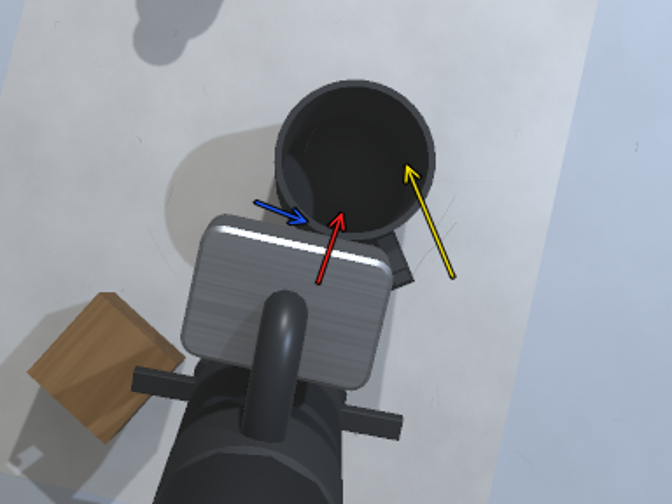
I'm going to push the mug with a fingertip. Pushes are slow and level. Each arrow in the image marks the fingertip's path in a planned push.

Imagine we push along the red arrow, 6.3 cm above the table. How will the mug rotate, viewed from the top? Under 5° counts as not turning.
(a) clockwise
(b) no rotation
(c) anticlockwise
b
